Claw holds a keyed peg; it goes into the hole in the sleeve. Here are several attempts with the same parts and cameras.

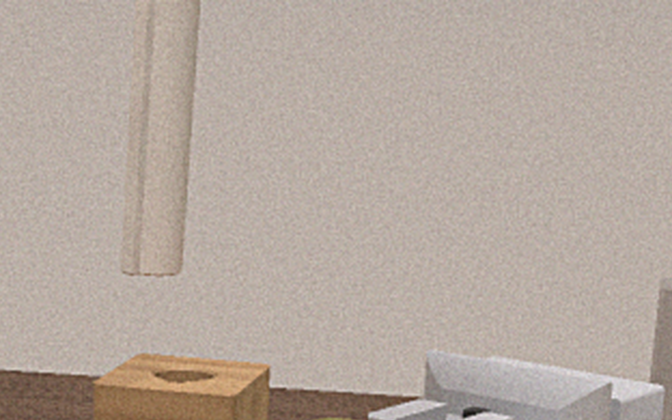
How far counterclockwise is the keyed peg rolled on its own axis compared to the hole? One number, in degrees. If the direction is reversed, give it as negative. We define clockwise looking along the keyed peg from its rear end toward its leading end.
-25

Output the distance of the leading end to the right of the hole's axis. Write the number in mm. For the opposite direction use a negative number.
-4.9
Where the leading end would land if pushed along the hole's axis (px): x=150, y=362

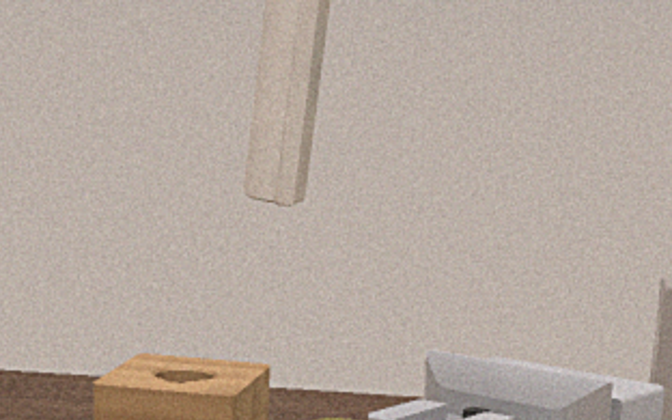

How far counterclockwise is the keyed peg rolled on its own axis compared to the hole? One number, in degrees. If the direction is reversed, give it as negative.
29

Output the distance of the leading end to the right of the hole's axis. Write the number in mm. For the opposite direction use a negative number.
11.7
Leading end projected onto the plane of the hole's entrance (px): x=266, y=379

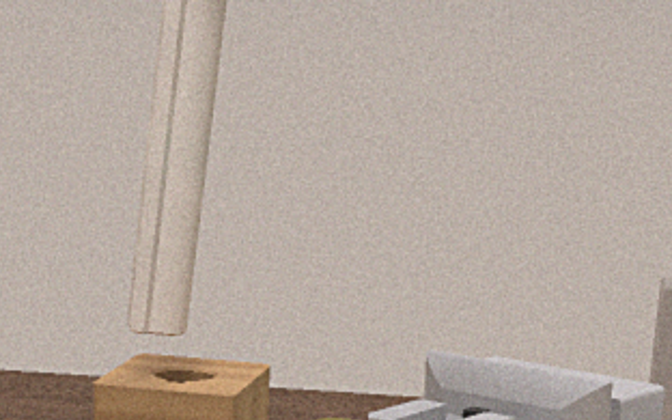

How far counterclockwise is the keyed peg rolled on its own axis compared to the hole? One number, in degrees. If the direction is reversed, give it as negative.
-14

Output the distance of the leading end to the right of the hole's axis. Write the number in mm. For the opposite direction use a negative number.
-4.1
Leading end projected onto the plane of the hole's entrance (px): x=155, y=374

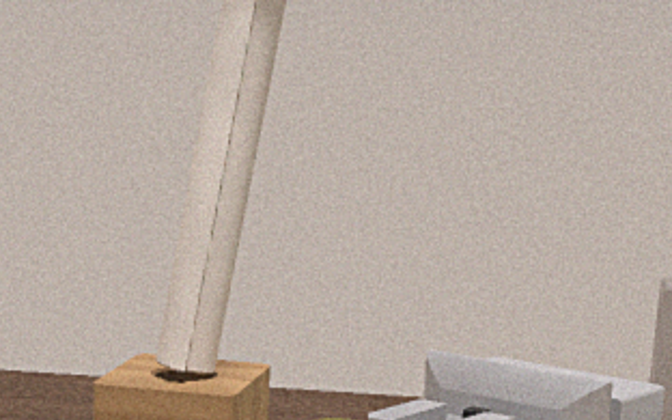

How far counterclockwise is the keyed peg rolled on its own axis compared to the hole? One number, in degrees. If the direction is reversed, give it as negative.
4

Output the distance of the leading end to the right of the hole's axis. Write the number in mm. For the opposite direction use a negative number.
0.0
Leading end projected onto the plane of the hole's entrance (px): x=184, y=373

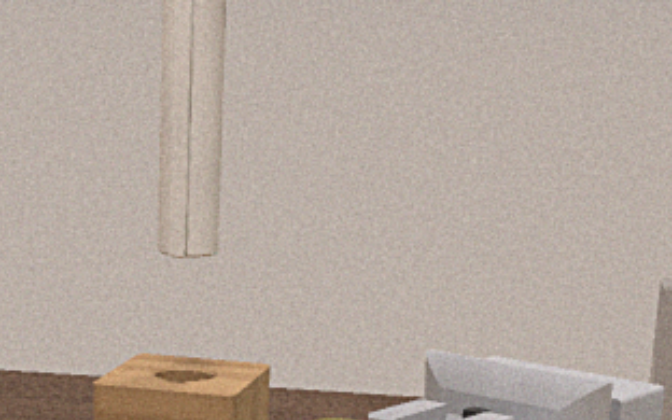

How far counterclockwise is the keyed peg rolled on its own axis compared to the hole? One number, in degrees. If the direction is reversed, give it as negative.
0

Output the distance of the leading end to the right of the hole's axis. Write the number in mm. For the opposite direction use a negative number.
0.0
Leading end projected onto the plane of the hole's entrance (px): x=184, y=373

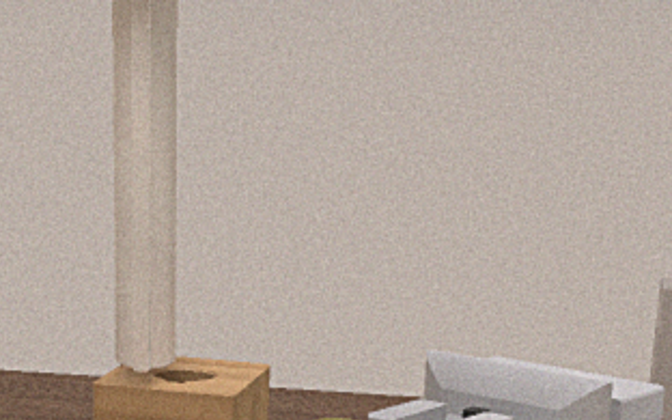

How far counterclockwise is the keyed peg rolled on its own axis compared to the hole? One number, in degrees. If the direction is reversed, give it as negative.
10

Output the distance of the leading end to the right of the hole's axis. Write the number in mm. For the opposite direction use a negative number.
-5.5
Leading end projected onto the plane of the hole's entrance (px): x=145, y=374
